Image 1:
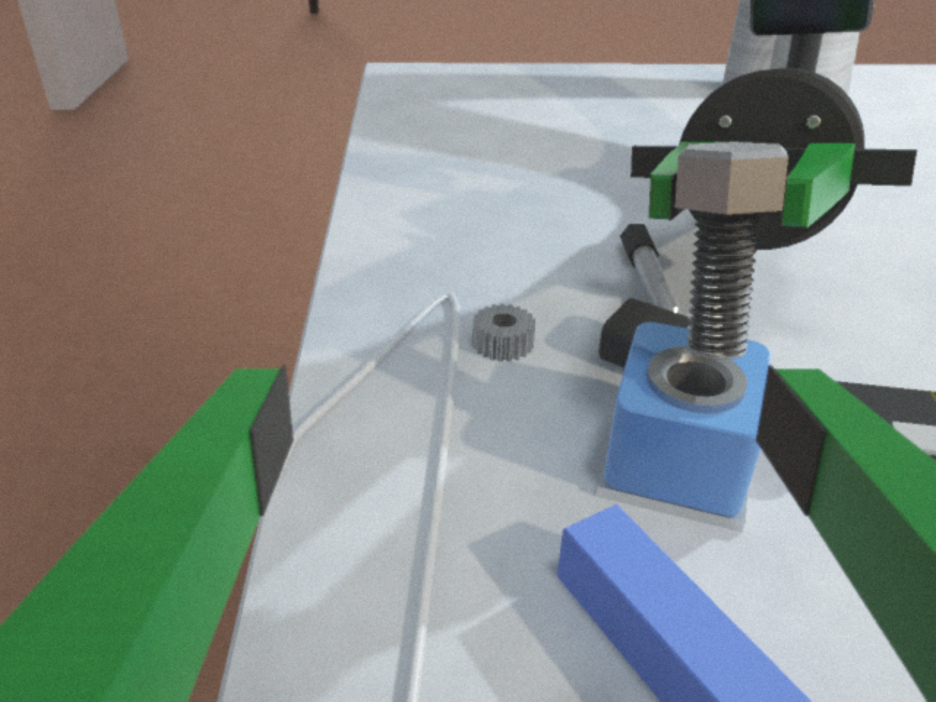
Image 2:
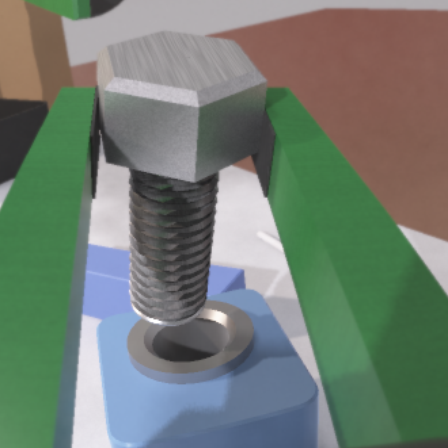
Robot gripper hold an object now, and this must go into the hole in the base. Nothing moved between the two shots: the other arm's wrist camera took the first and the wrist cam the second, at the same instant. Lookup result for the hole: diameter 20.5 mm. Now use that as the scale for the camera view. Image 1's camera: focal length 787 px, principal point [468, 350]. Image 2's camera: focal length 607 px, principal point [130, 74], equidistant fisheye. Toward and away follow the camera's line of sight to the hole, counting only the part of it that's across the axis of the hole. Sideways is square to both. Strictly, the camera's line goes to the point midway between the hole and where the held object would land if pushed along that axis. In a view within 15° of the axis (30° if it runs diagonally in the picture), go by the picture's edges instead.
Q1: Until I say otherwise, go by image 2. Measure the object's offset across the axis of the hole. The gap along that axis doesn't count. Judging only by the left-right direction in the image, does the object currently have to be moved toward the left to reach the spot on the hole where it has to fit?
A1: No
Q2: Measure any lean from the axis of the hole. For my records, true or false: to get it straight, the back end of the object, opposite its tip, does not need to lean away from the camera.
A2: False
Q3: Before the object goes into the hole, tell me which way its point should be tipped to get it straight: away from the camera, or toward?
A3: Toward
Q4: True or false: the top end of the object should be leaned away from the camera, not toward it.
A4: True
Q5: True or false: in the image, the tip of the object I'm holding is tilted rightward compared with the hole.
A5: False
